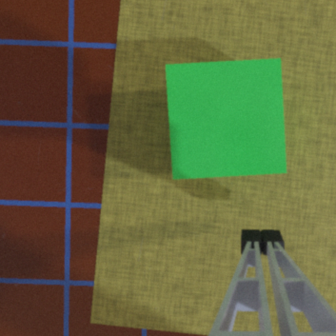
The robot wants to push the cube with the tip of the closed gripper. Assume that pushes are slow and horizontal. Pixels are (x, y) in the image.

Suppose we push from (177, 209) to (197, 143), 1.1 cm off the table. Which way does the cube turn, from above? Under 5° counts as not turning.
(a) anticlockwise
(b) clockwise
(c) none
b
